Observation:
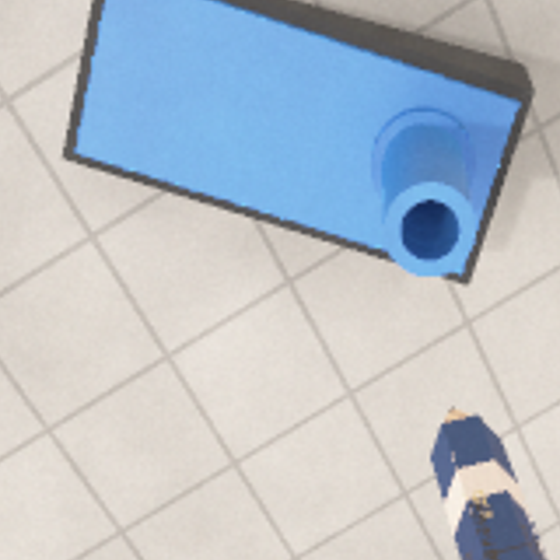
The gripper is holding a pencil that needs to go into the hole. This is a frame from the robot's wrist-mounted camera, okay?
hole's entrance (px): (429, 230)
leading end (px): (452, 411)
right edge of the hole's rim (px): (459, 226)
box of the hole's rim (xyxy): [400, 200, 459, 260]
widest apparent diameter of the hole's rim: 61 px
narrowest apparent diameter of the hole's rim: 59 px
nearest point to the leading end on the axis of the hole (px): (445, 370)
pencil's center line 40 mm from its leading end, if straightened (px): (467, 542)

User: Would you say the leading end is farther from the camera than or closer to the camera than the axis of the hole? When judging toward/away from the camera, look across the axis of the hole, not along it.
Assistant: farther

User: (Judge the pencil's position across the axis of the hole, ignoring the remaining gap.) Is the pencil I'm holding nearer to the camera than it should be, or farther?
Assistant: It's farther than it should be.

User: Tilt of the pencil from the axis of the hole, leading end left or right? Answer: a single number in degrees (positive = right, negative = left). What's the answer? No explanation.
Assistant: -5

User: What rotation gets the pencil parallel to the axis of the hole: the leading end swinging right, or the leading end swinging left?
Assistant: right
